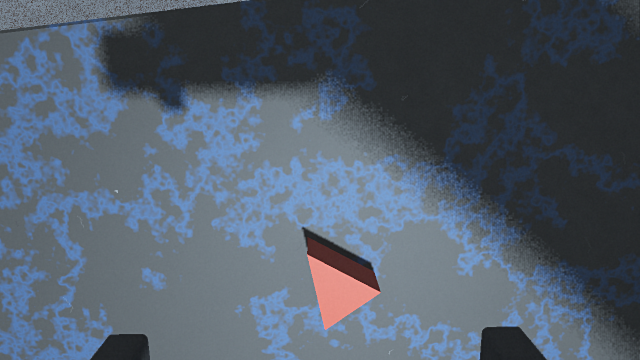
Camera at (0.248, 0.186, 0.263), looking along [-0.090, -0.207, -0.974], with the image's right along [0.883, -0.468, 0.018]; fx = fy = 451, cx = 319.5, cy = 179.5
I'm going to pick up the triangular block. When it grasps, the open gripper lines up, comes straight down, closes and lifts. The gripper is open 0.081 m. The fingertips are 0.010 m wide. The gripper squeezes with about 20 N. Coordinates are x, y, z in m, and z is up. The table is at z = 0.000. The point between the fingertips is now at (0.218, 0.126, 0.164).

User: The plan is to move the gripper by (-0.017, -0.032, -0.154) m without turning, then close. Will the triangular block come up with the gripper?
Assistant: Yes

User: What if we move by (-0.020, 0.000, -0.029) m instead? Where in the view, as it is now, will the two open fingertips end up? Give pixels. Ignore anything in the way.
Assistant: (128, 327) and (387, 322)

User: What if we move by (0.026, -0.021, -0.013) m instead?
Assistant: (288, 349) and (577, 343)
